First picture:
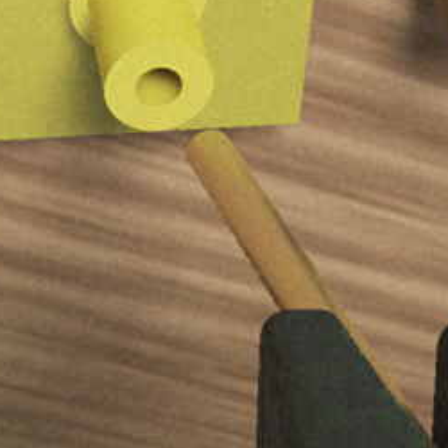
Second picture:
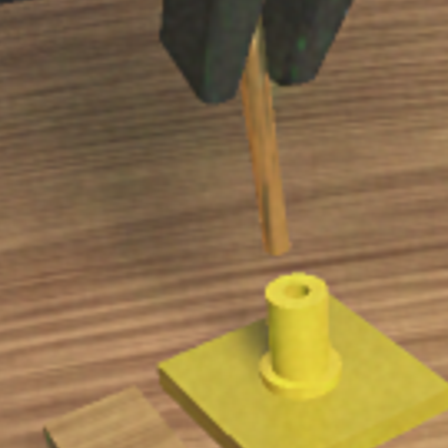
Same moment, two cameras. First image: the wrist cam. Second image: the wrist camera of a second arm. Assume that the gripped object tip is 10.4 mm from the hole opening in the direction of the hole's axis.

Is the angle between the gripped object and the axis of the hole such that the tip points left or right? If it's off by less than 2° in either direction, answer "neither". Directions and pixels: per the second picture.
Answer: right
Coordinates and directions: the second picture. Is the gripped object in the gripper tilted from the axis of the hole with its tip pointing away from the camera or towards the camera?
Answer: away
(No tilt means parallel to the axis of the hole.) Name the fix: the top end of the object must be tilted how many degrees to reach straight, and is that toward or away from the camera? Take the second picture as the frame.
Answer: 11.0 degrees away from the camera
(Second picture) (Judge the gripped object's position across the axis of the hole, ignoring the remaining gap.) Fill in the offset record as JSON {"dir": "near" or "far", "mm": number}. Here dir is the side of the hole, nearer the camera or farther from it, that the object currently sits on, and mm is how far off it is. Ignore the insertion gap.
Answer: {"dir": "near", "mm": 1.5}
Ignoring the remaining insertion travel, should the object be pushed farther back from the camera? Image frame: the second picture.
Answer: Yes.
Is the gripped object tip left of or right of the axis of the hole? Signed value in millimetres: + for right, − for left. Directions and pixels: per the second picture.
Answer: -2.9
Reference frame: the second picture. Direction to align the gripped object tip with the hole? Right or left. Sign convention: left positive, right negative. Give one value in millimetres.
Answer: -2.9
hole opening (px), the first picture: [158, 86]
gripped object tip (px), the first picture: [208, 150]
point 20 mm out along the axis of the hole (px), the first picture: [189, 214]
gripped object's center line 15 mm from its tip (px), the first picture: [261, 232]
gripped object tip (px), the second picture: [276, 246]
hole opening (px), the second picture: [296, 290]
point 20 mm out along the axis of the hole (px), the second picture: [290, 192]
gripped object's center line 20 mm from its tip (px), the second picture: [264, 154]
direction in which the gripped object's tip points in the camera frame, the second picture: [0.06, 0.58, 0.82]
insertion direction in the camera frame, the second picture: [0.02, 0.72, 0.69]
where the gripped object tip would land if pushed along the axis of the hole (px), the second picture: [280, 296]
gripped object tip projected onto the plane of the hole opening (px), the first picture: [191, 87]
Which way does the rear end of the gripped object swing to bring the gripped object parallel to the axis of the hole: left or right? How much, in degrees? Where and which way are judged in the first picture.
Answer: 9.8° left
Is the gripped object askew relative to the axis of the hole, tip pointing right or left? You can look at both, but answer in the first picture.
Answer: left
